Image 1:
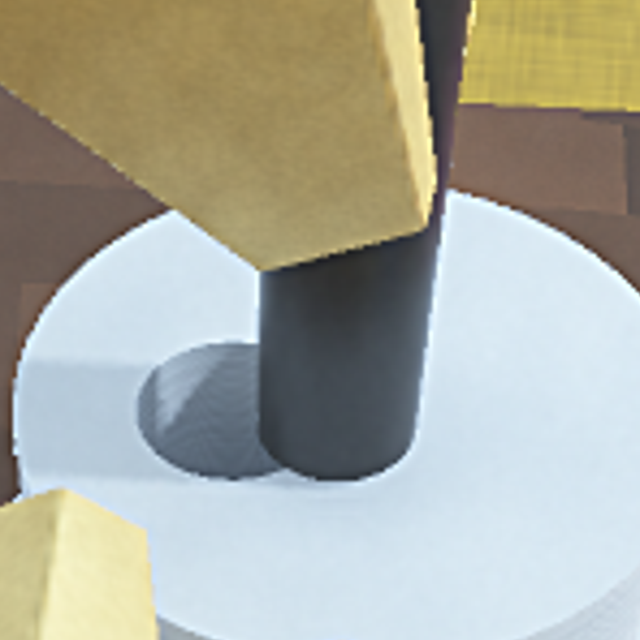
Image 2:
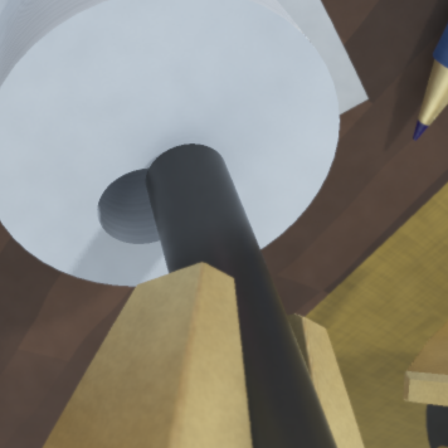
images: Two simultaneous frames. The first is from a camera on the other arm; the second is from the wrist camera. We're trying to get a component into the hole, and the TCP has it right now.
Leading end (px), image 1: [336, 422]
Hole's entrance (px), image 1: [231, 408]
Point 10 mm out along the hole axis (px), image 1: [233, 340]
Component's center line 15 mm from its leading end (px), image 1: [343, 317]
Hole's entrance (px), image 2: [146, 207]
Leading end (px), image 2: [186, 177]
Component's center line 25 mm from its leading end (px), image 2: [214, 262]
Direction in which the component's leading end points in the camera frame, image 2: [-0.24, -0.78, 0.58]
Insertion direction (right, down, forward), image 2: [-0.23, -0.77, 0.59]
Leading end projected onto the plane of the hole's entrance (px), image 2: [185, 173]
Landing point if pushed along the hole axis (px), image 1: [335, 431]

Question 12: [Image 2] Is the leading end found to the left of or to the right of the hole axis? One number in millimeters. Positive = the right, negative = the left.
9.8

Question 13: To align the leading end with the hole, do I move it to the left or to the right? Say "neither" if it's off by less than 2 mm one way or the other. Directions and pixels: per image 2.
Left

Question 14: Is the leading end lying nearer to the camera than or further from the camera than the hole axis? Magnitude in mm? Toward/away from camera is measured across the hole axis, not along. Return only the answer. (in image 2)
Nearer, 6.1 mm

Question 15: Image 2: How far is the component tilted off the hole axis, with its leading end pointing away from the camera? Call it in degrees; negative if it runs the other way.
-1

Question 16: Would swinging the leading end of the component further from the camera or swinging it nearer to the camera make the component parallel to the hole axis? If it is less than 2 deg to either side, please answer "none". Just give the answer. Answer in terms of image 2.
none
